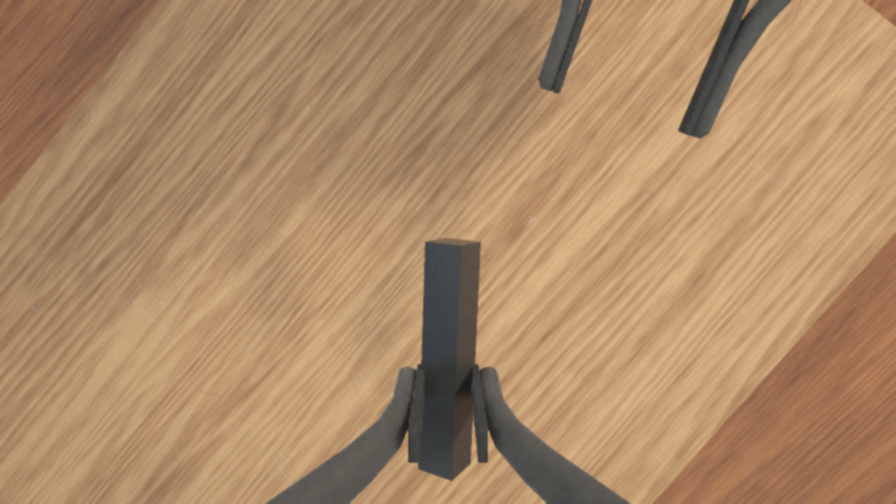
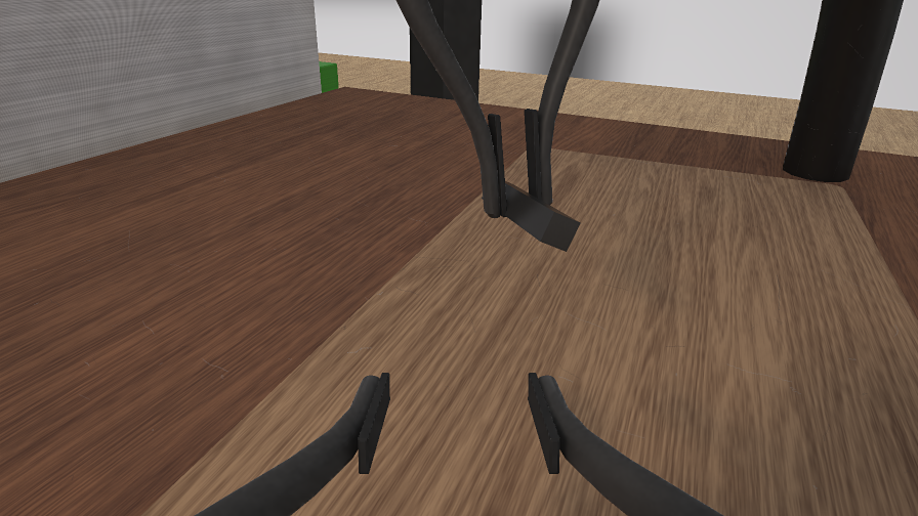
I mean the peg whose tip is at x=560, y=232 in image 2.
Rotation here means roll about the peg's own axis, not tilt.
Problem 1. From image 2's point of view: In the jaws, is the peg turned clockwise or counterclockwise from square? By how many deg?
clockwise, 30 degrees
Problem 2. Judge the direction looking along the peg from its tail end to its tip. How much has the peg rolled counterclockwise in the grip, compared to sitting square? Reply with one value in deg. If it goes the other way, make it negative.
30
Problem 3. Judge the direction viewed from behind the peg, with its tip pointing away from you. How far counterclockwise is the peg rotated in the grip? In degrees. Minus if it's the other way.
30
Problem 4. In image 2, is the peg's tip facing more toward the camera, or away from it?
toward
